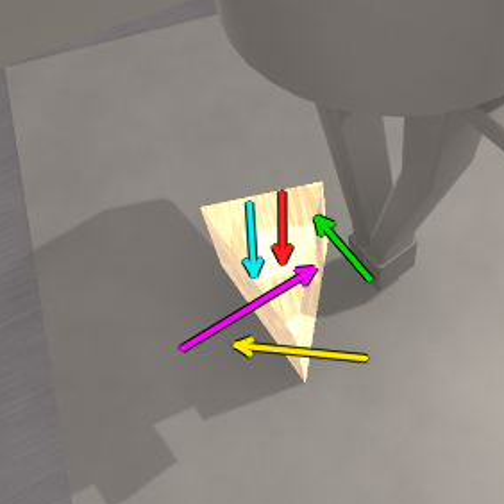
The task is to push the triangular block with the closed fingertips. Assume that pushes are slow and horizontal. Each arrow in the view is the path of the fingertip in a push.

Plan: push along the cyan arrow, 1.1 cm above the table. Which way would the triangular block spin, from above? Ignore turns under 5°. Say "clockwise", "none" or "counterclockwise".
counterclockwise

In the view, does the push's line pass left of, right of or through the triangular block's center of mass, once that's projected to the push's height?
Left of it

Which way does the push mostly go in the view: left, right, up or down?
down

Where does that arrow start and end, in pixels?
From [249, 203] to [253, 274]
